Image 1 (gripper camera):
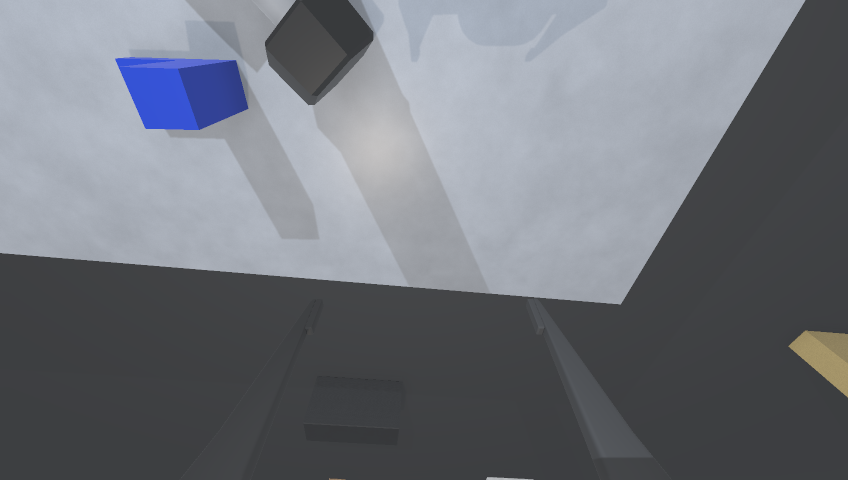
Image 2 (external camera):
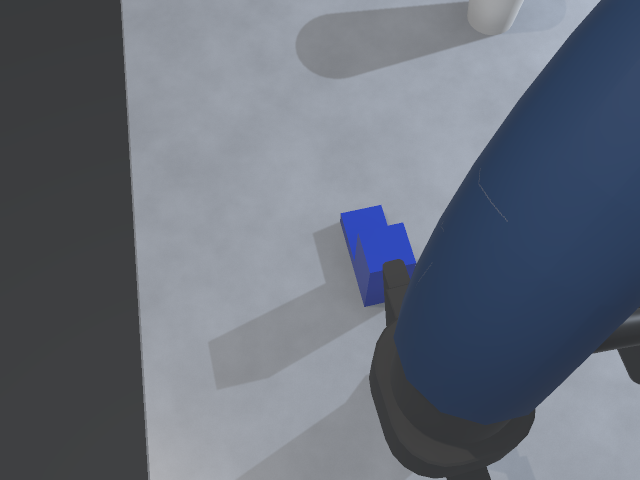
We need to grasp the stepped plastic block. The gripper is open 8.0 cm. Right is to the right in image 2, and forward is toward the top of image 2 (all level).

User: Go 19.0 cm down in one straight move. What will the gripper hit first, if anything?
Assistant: Nothing
